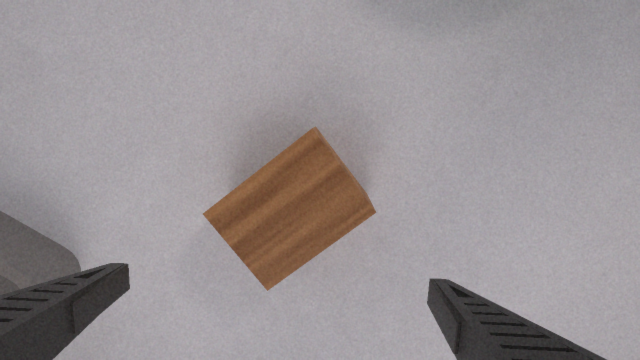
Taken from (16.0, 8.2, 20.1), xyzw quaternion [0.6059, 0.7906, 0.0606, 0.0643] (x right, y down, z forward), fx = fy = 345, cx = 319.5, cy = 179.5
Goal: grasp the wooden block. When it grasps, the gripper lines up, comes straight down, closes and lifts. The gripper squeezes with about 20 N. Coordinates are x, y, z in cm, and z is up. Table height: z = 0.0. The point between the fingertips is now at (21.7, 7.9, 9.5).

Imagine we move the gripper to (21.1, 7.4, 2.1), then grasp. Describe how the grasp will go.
It's held firmly, and lifts cleanly.

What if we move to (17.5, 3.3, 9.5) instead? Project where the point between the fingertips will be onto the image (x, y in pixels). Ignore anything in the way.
(162, 123)

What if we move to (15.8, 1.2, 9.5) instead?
(104, 49)
